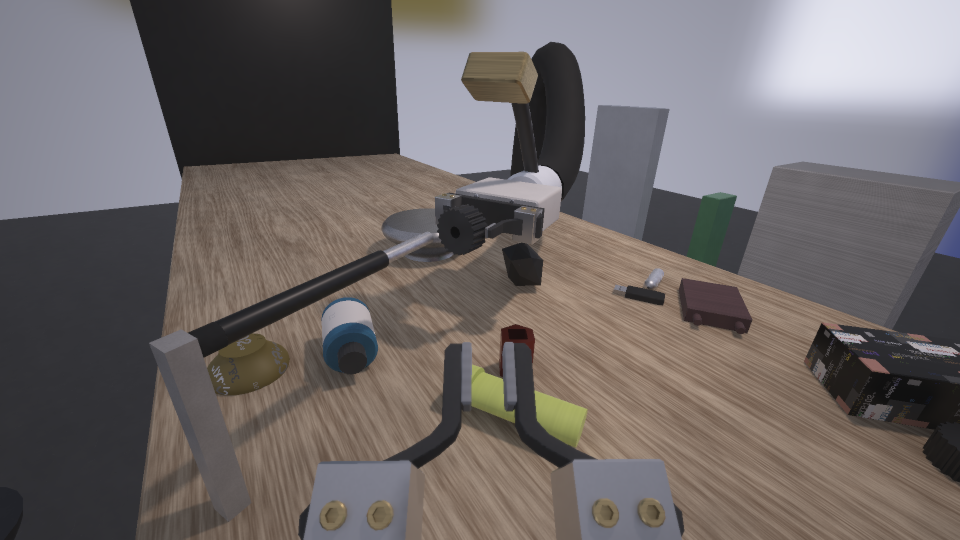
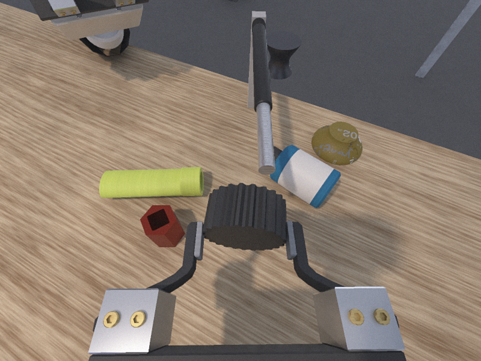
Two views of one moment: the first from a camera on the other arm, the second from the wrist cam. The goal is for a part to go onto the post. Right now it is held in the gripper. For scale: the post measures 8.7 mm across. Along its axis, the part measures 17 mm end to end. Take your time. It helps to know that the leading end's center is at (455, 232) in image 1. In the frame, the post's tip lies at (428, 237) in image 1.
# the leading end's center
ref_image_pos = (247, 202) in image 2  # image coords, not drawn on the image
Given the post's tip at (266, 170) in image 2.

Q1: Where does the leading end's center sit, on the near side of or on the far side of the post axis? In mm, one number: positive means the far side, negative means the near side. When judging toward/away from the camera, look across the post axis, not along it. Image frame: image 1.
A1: -8.8

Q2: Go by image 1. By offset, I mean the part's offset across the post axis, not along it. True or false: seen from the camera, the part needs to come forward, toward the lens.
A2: False

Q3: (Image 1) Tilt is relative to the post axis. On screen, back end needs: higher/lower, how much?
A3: Higher, 3°

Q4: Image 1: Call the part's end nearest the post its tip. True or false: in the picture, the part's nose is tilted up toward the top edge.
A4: True

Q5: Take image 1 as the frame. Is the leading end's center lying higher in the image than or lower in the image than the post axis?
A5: Lower

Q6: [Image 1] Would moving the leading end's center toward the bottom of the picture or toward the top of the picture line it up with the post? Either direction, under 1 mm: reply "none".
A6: Up
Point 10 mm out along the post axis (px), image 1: (437, 233)
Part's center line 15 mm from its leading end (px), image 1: (467, 227)
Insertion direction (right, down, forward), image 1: [-0.51, 0.35, -0.79]
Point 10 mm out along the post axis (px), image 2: (267, 187)
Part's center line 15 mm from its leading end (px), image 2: (244, 234)
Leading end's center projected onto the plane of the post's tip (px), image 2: (247, 169)
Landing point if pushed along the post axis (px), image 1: (440, 239)
